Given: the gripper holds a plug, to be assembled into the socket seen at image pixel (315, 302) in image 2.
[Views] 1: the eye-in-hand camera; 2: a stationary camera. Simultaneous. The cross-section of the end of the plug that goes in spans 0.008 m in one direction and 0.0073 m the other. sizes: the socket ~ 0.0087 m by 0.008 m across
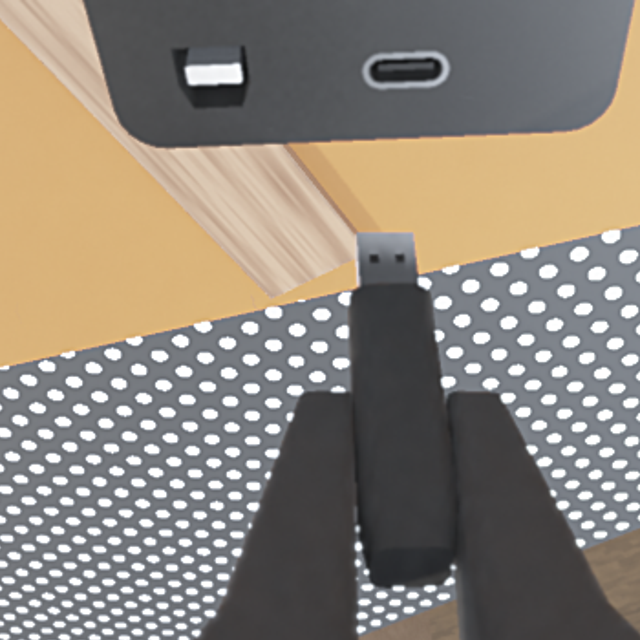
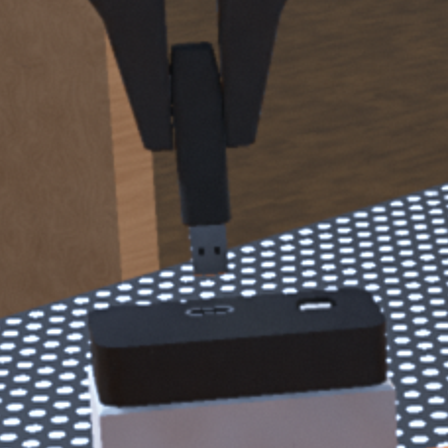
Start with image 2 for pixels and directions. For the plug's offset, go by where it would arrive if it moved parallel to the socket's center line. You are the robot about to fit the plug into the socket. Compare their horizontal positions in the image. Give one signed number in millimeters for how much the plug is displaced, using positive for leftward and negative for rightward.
+22.8 mm
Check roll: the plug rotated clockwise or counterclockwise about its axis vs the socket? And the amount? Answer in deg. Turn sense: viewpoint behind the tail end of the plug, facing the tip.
Clockwise, 3.7°
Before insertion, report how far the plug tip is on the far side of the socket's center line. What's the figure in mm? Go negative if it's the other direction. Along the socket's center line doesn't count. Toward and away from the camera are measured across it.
24.7
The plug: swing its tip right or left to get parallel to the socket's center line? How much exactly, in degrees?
Left, 1.3°
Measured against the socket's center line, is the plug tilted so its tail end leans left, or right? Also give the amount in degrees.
Left, 1.3°
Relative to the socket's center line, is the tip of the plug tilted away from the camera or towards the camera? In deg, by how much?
Away, 0.7°
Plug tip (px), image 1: (383, 251)
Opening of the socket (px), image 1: (213, 78)
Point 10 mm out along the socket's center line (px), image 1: (206, 127)
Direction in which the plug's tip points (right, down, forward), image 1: [-0.05, -0.79, 0.62]
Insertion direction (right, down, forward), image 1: [-0.02, -0.79, 0.61]
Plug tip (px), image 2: (210, 270)
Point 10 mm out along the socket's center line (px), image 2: (313, 258)
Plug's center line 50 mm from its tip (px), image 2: (192, 53)
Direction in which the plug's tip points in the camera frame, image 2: [0.03, 0.94, 0.33]
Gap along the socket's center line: 1.4 mm
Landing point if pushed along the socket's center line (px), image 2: (211, 276)
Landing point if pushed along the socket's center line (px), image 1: (383, 244)
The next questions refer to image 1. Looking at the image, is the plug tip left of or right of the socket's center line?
Right
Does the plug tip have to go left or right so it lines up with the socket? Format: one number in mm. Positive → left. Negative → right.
22.8
